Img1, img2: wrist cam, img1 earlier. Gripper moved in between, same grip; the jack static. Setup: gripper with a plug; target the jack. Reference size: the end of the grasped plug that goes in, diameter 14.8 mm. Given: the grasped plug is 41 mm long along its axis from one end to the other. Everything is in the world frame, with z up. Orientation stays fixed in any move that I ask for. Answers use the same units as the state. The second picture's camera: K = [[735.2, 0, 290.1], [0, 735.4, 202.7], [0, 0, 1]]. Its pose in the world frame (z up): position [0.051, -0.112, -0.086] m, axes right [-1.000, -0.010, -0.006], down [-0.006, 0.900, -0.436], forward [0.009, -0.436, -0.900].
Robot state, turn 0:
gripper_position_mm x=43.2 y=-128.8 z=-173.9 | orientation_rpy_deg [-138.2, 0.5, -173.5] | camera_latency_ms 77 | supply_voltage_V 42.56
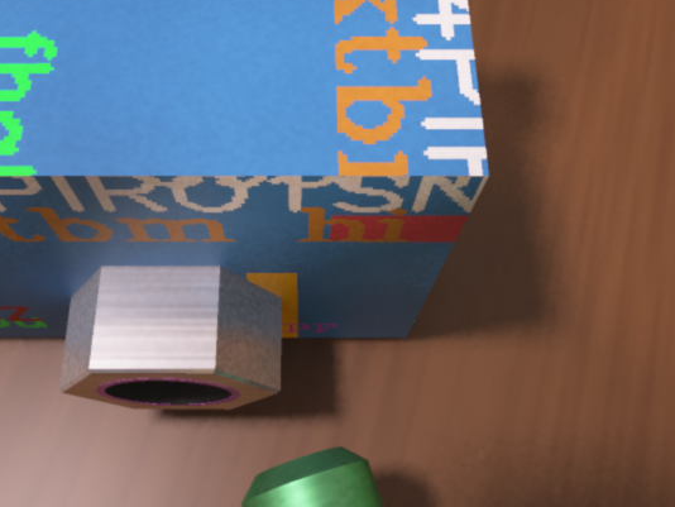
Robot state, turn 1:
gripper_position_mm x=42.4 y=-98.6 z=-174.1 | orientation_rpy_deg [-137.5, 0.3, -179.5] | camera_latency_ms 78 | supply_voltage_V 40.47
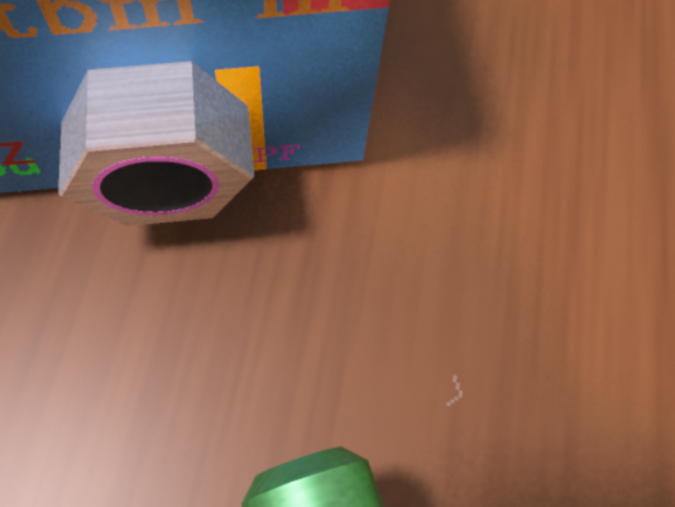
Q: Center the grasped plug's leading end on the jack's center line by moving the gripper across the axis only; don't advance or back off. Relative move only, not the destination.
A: x=15.4 y=1.7 z=-1.9

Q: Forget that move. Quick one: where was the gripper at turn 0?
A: x=43.2 y=-128.8 z=-173.9
